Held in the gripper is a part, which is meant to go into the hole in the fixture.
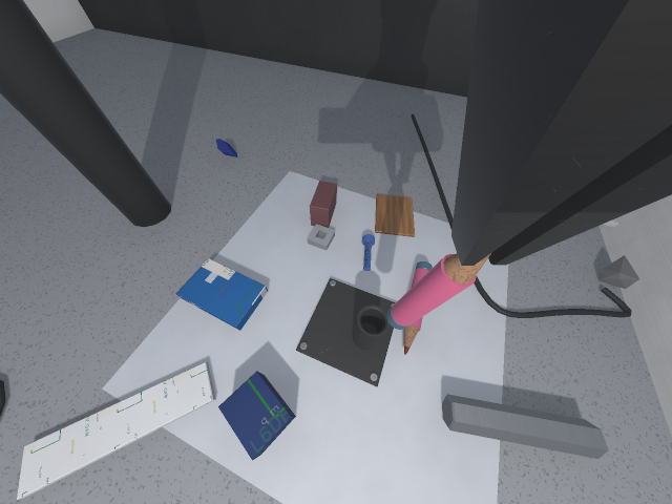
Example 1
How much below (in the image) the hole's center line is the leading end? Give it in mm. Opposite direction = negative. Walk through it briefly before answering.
Leading end at (397, 318), hole at (373, 320)
Gap along the axis ≈ 16.3 mm
Pushed straight in, it lands at (392, 324)
Its miss has a component of 4.6 px down in the image
Scale that way ≈ 1.28 px/mm
Offset = 4.6 / 1.28 = 3.6 mm
=> 3.6
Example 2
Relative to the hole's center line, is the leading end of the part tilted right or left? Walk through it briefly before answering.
Leading end at (397, 318)
50 mm back along its center line: (432, 290)
If it were straight, that would be at (420, 288)
The difference has a component of 11.4 px right
At about 1.82 px/mm, that's 11.4 / 1.82 = 6.3 mm
Its back end leans asin(6.3 / 50) = 7° that way, so its leading end points left
=> Left
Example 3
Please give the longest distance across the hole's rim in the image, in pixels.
26 px
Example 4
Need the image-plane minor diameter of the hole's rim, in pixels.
23 px
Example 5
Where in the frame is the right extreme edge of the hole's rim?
(385, 320)
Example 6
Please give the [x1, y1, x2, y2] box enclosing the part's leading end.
[387, 308, 407, 328]
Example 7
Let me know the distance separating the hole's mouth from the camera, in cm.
19.7 cm
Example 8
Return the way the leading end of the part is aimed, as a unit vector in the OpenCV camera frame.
[-0.16, 0.52, 0.84]
